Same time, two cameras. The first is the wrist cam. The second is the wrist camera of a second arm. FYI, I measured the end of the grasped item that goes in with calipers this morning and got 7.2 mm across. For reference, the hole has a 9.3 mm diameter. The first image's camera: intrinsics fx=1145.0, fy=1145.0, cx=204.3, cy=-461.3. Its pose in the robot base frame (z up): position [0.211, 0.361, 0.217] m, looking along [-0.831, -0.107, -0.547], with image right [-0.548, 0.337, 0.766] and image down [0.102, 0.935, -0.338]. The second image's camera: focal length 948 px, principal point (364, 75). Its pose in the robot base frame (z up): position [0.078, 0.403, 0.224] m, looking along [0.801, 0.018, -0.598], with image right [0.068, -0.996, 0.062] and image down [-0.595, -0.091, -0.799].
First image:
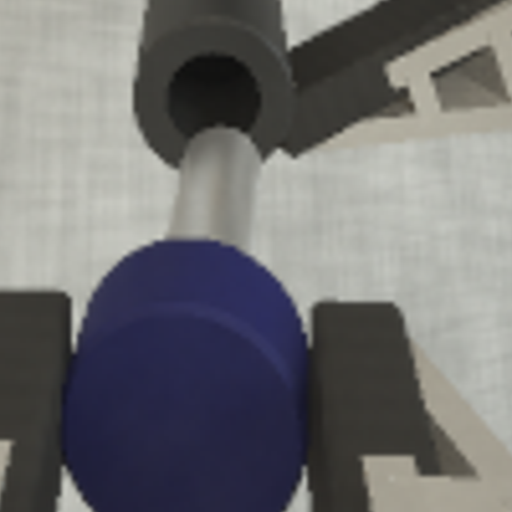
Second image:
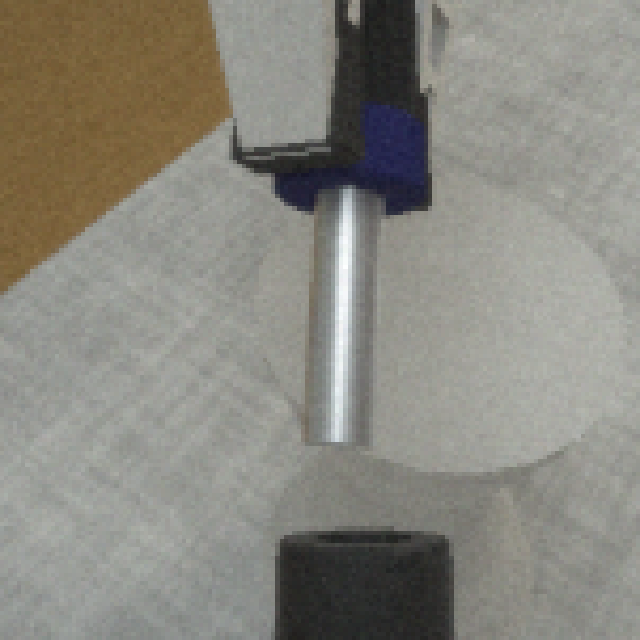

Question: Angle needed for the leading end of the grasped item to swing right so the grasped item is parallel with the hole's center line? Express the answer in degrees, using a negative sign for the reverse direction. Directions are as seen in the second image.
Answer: +2.0
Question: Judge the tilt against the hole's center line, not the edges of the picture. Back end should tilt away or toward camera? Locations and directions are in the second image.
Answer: toward
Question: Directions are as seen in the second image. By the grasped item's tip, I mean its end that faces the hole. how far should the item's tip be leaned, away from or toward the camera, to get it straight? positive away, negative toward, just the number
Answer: +4.6°
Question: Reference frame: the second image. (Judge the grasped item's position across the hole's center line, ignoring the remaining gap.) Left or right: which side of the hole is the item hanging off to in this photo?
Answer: left
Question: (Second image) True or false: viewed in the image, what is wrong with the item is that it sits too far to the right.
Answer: False
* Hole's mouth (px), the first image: (213, 99)
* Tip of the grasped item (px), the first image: (222, 166)
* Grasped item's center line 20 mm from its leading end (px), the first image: (200, 307)
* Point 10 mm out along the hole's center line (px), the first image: (213, 152)
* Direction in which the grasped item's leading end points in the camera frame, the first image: [0.10, 0.02, 1.00]
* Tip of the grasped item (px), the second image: (338, 445)
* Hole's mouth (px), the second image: (364, 537)
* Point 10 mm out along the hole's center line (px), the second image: (364, 422)
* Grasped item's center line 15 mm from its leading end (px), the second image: (345, 288)
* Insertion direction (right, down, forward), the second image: [0.00, 0.94, -0.34]
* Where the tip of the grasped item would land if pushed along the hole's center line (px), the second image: (338, 537)
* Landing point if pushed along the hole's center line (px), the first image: (221, 123)
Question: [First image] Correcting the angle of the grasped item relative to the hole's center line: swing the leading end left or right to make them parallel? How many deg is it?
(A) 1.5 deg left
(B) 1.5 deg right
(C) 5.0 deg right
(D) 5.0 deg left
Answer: D
